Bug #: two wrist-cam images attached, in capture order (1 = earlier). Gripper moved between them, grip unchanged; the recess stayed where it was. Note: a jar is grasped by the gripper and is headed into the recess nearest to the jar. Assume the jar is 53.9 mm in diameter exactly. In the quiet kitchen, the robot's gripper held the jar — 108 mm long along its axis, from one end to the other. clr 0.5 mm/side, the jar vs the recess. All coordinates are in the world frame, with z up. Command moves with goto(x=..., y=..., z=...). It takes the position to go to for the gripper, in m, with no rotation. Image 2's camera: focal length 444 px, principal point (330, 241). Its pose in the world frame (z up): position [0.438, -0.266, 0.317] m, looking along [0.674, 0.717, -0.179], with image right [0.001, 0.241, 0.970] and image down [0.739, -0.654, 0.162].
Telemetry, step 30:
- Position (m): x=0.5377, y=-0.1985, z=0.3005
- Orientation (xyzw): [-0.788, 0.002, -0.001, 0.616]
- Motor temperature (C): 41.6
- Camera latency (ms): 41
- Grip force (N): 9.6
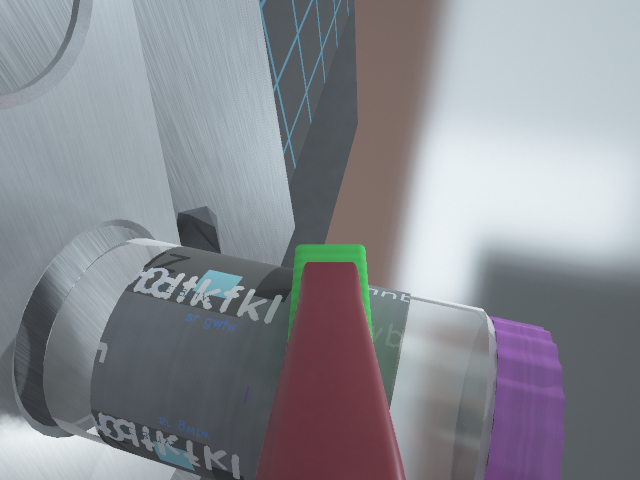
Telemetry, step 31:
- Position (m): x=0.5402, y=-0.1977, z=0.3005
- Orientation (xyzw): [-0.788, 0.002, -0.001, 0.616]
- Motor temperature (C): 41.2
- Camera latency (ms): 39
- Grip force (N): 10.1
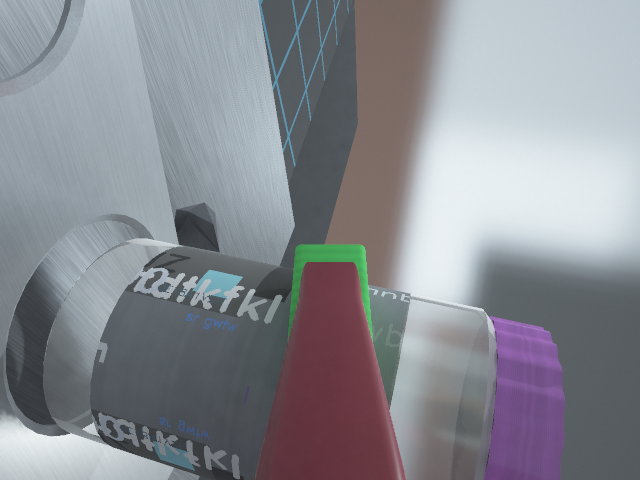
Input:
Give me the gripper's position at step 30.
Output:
x=0.5377, y=-0.1985, z=0.3005
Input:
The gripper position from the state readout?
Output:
x=0.5402, y=-0.1977, z=0.3005
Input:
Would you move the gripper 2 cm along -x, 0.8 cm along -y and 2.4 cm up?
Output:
goto(x=0.5202, y=-0.2057, z=0.3245)
